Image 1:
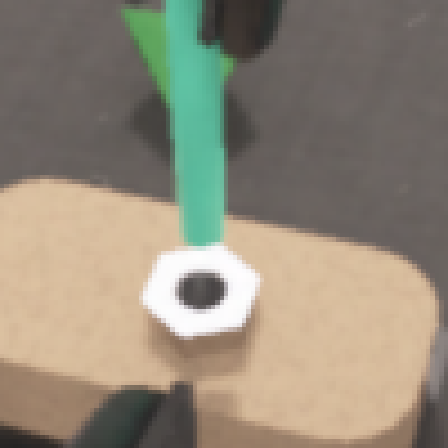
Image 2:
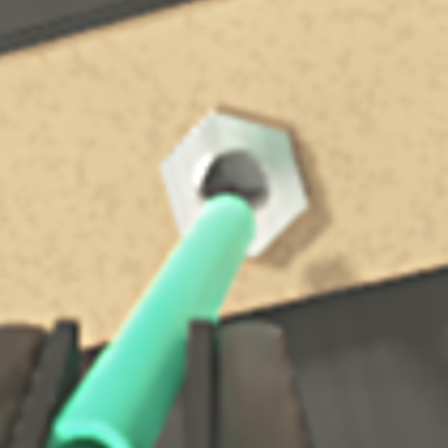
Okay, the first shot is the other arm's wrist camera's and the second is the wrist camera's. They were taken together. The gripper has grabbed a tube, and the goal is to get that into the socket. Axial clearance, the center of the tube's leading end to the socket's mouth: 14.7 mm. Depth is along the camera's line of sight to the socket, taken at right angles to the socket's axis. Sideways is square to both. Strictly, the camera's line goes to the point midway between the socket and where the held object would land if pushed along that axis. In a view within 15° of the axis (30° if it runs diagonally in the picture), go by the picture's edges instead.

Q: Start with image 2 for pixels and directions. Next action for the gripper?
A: Shift the tube 2 mm left. Then slide it straight in.
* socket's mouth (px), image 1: (201, 289)
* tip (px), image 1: (202, 233)
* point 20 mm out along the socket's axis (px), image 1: (195, 199)
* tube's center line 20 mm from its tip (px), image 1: (197, 131)
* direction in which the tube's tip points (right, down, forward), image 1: [-0.08, 0.63, 0.77]
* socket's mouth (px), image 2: (232, 185)
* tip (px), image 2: (227, 226)
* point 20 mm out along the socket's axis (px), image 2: (204, 229)
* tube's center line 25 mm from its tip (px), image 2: (185, 298)
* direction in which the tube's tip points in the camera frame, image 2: [0.16, -0.23, 0.96]
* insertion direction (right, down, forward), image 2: [0.16, -0.23, 0.96]
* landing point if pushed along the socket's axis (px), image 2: (246, 193)
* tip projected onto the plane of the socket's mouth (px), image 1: (206, 297)
